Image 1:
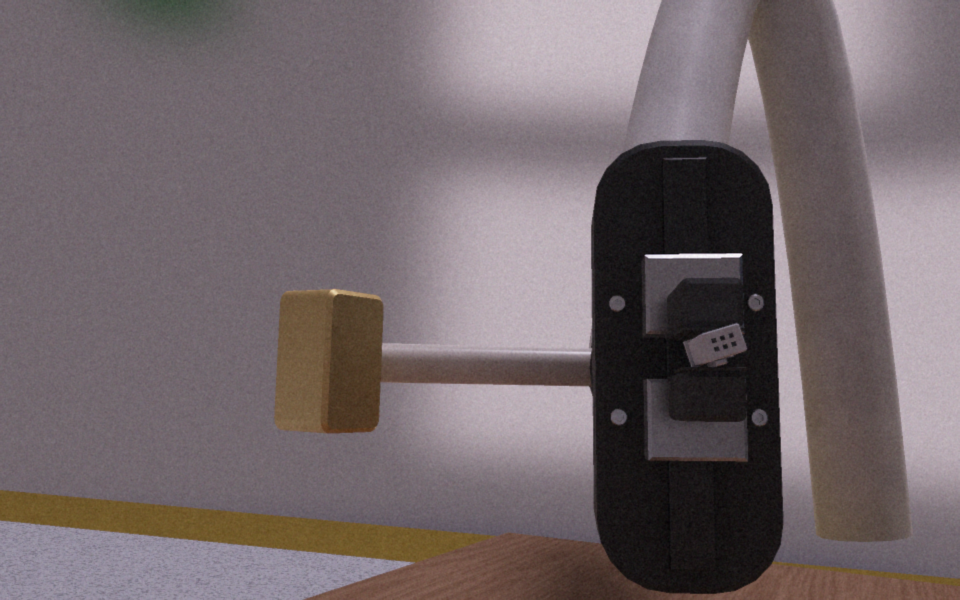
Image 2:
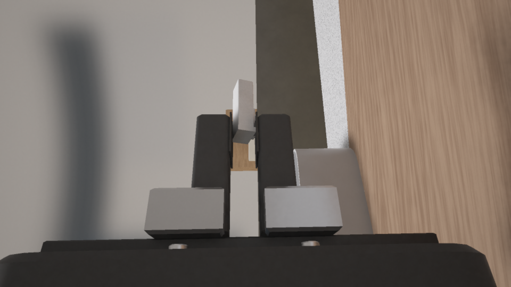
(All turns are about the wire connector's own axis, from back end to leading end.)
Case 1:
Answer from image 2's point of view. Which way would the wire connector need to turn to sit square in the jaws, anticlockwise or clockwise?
anticlockwise
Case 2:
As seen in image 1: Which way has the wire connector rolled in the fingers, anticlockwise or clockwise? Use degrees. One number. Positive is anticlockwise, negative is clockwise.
17
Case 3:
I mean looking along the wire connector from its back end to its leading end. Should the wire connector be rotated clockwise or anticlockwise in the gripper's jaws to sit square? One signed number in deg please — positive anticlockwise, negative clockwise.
17
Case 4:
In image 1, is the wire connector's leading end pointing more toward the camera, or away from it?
toward
